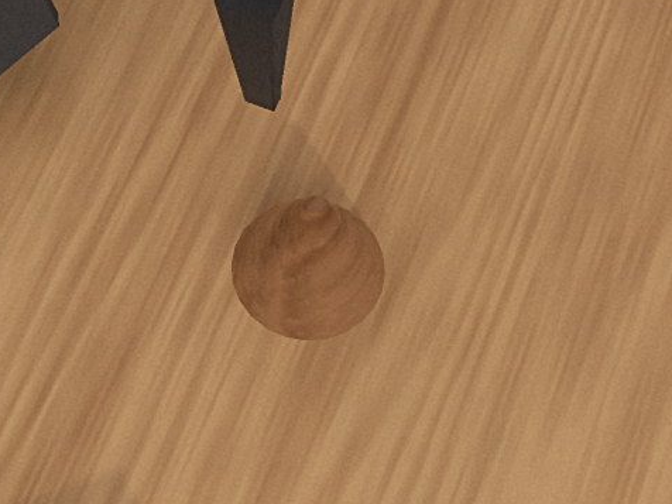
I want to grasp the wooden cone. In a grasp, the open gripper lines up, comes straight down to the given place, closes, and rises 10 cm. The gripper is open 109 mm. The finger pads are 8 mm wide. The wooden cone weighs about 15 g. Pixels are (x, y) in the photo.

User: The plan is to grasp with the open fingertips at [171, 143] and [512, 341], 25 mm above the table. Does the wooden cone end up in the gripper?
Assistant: Yes
